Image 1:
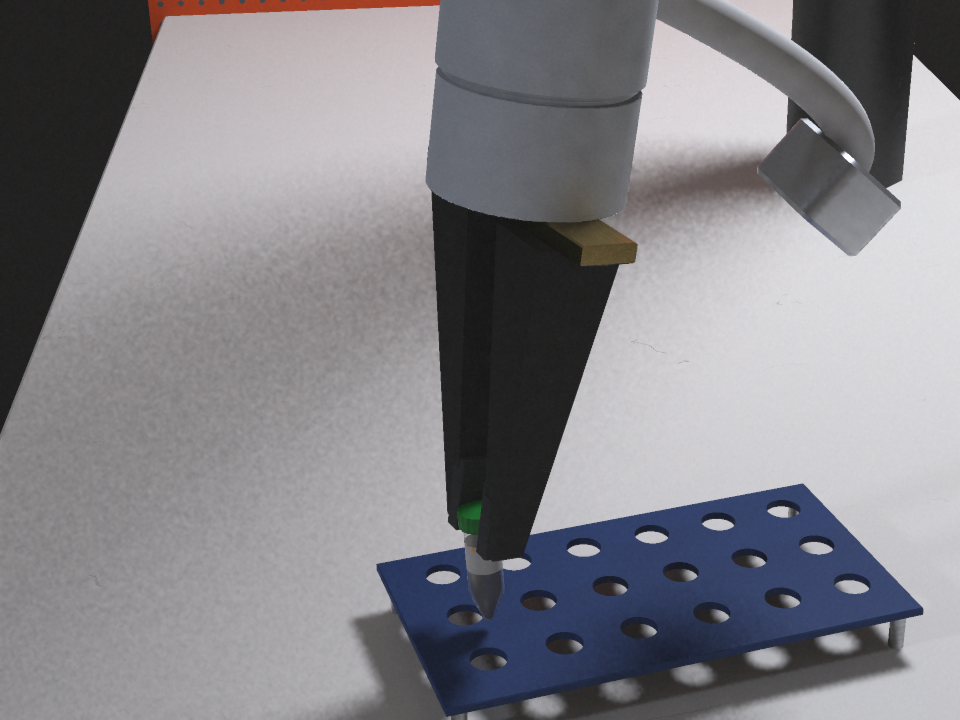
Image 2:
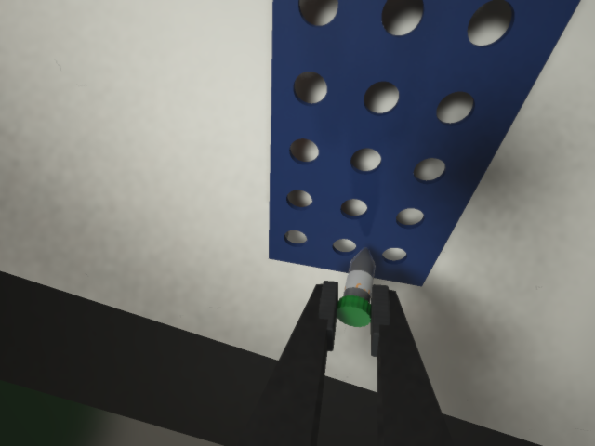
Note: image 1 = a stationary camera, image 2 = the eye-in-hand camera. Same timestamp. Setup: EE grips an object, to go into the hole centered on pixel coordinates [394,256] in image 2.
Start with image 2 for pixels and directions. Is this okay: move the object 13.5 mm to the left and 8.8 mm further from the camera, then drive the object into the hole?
Not yet. That move goes the wrong way. Swing the object's tail end 7° to the right, pivoting on its tip. Shift the object 13.5 mm to the right and 8.8 mm further from the camera. Then guide it straight in.
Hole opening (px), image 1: [488, 658]
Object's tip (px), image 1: [489, 619]
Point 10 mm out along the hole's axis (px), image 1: [487, 632]
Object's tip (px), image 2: [365, 249]
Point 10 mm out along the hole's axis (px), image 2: [395, 271]
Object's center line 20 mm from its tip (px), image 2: [359, 281]
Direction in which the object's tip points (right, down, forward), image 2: [0.29, -0.65, 0.71]
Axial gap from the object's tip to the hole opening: 3.6 mm
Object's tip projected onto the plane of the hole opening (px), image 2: [365, 243]
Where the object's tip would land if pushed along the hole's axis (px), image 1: [489, 628]
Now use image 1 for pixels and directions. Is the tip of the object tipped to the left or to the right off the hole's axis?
Right
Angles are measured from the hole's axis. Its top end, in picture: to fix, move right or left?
right
